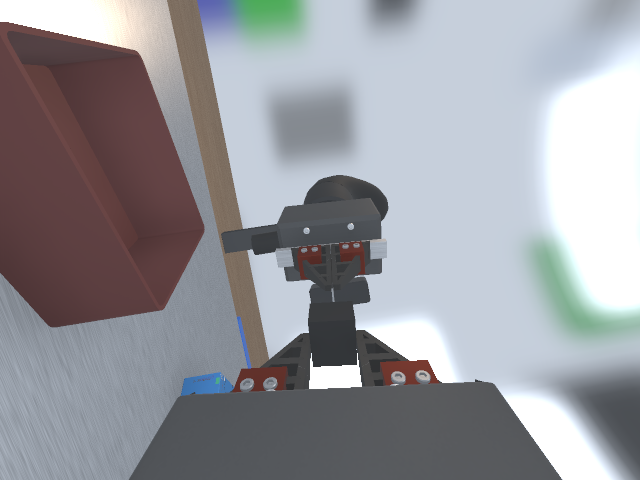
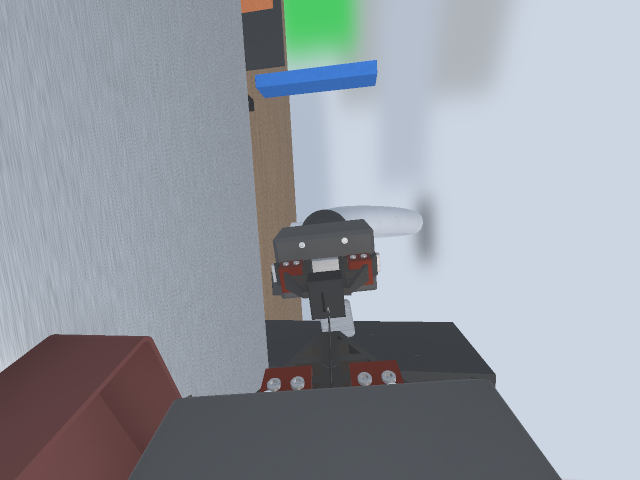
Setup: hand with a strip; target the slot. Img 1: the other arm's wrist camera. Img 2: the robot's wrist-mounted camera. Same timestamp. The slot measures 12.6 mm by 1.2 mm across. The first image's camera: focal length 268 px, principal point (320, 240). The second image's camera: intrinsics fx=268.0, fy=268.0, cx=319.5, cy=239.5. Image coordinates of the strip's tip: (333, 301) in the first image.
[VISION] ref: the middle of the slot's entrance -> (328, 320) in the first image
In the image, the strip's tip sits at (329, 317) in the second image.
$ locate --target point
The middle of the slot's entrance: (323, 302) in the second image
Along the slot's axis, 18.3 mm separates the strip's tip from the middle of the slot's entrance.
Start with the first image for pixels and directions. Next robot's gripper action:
Tilt the strip's back end 3° towards the camera, pivoting on its tip. Move the strip 3.2 mm left. Then push it straight in.
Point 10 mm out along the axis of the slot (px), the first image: (327, 309)
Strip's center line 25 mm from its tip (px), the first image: (332, 282)
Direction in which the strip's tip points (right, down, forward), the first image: [-0.03, 0.28, -0.96]
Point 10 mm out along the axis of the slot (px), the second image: (323, 310)
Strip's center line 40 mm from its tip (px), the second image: (331, 367)
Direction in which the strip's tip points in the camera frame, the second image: [0.02, -0.19, 0.98]
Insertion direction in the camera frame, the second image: [0.01, -0.24, 0.97]
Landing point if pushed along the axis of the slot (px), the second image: (328, 301)
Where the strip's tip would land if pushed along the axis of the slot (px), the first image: (334, 320)

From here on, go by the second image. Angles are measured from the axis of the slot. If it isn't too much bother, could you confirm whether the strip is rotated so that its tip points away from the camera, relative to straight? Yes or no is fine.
Yes

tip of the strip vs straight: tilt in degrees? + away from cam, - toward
+3°
